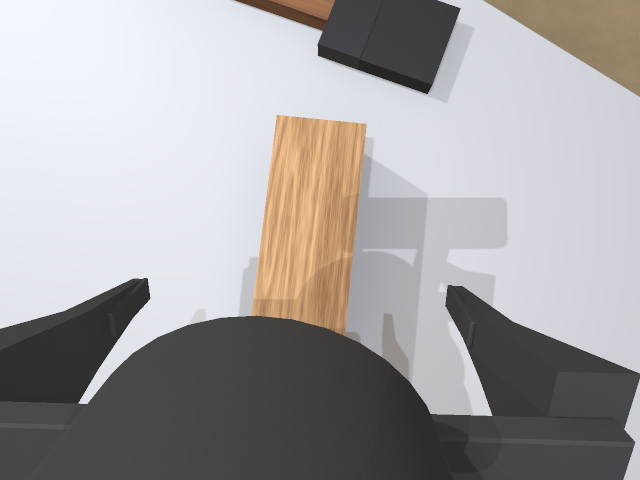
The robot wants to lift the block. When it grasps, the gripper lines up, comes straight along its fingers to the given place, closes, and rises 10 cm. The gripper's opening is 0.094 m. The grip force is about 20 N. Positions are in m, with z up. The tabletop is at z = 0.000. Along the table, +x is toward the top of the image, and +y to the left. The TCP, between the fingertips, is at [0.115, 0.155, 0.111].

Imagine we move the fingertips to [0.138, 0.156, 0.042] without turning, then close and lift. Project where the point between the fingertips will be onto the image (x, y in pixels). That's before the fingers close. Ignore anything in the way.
[305, 242]

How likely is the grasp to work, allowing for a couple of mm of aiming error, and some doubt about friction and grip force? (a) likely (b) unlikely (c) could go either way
c

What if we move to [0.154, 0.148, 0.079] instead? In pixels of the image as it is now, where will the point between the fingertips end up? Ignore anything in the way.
[321, 192]

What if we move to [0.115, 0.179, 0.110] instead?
[222, 291]

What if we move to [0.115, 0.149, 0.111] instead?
[315, 291]

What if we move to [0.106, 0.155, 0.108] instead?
[297, 320]

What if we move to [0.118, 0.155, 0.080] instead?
[302, 282]

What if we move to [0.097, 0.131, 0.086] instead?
[366, 341]

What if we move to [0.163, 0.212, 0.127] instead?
[99, 126]
